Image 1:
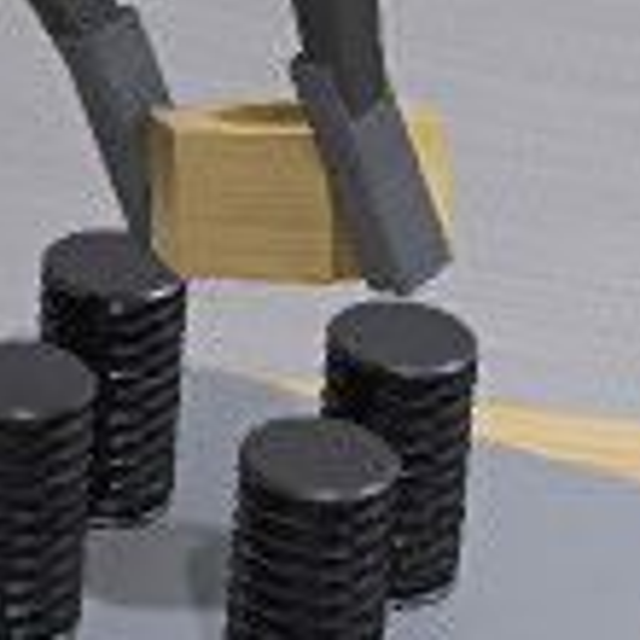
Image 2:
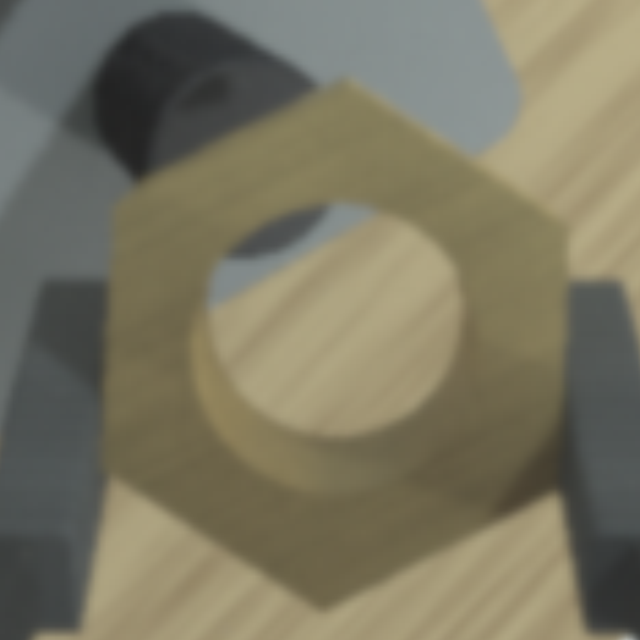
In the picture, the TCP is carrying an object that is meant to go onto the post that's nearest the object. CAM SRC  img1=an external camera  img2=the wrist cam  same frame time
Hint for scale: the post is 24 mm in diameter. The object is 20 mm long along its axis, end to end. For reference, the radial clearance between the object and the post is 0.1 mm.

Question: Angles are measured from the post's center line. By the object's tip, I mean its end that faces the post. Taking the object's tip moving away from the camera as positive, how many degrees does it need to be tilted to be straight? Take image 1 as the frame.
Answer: 17°

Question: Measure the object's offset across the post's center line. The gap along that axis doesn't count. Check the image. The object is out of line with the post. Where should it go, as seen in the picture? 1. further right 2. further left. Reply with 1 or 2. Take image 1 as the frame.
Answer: 1

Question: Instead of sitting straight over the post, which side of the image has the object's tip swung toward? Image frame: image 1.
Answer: Right

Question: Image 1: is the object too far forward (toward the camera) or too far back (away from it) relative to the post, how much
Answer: too far forward, 5.3 mm

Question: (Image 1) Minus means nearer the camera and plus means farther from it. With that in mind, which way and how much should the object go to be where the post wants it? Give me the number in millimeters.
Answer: +5.3 mm

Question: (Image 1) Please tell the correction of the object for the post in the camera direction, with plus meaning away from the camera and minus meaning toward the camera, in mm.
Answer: +5.3 mm
